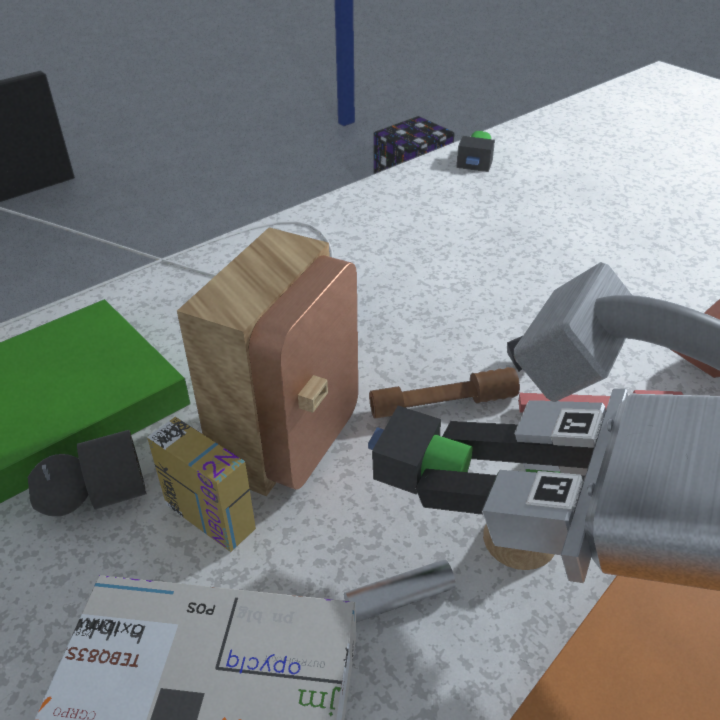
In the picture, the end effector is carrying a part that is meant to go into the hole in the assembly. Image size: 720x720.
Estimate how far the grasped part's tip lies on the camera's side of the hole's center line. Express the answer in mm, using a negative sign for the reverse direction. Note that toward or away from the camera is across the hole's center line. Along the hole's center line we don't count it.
-5.2
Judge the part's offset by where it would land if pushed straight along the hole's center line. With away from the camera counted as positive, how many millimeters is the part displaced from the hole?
5.2 mm
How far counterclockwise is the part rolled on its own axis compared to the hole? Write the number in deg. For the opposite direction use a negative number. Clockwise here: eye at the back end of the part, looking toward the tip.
4.5
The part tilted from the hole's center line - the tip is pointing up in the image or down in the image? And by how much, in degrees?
Down, 0.4 degrees
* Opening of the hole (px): x=320, y=396
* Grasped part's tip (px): x=372, y=437
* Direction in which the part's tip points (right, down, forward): [-0.91, -0.27, 0.31]
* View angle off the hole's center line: 68.5 degrees
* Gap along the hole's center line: 27.6 mm
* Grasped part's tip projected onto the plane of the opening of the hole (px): x=317, y=418
